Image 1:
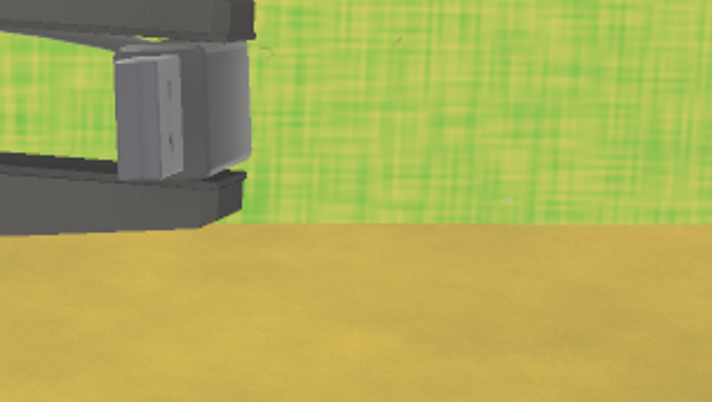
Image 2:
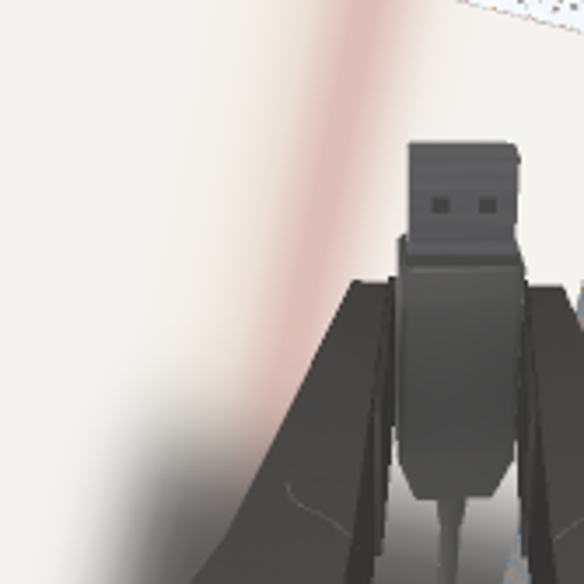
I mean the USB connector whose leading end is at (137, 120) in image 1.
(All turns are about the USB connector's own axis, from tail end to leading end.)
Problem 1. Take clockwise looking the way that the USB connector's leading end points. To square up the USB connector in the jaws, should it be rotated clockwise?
no
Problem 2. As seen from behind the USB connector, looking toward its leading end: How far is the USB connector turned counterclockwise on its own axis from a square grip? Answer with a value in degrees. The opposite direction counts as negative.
-6.0
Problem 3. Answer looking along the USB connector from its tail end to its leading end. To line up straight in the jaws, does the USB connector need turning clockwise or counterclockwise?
counterclockwise
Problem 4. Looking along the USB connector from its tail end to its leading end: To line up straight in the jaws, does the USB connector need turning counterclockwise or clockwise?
counterclockwise
